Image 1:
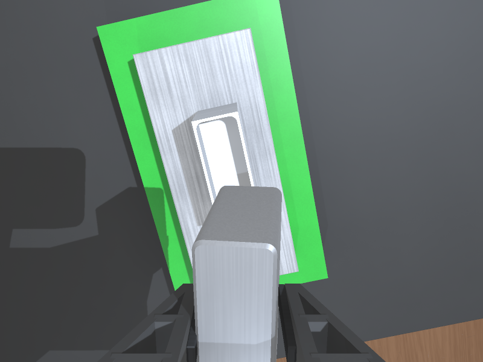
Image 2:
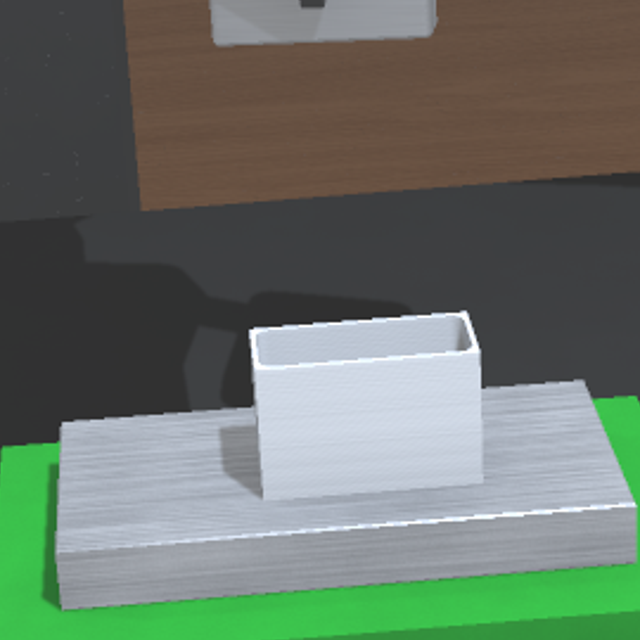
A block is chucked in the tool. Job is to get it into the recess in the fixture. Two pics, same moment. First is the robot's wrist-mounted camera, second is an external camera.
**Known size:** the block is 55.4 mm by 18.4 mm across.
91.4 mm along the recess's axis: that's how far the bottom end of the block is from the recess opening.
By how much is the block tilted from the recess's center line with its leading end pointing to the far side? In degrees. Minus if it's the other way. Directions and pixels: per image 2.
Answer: -8.2
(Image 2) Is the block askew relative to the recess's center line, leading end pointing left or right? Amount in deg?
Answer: 1.0 degrees right
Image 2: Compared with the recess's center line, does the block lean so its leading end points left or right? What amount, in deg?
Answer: 1.0 degrees right
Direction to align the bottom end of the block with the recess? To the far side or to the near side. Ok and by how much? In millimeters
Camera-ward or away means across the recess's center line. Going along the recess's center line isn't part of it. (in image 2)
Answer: 6.8 mm to the far side
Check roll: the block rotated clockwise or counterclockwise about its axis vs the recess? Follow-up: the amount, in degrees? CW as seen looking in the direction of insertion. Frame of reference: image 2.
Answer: 12.2 degrees clockwise
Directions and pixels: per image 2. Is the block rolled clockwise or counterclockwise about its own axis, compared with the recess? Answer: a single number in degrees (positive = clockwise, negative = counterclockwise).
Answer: 12.2
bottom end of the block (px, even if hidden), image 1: (250, 269)
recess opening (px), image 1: (228, 174)
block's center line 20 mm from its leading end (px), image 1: (242, 307)
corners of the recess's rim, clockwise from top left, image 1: (194, 123), (235, 114), (259, 220), (221, 228)
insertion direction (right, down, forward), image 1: [-0.02, -0.29, 0.96]
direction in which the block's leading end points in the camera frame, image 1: [0.12, -0.32, 0.94]
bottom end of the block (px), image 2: (325, 35)
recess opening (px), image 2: (362, 340)
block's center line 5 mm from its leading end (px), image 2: (324, 15)
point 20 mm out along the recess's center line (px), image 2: (359, 274)
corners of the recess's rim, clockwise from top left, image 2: (254, 331), (462, 314), (474, 350), (259, 367)
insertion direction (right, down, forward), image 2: [0.07, 0.92, 0.37]
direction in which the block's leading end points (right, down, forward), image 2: [0.08, 0.97, 0.24]
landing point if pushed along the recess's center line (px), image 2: (341, 353)
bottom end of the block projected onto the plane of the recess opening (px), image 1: (242, 183)
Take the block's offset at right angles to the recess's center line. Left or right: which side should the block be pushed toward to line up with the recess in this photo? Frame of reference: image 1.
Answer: left
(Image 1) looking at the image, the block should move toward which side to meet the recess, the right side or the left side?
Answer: the left side
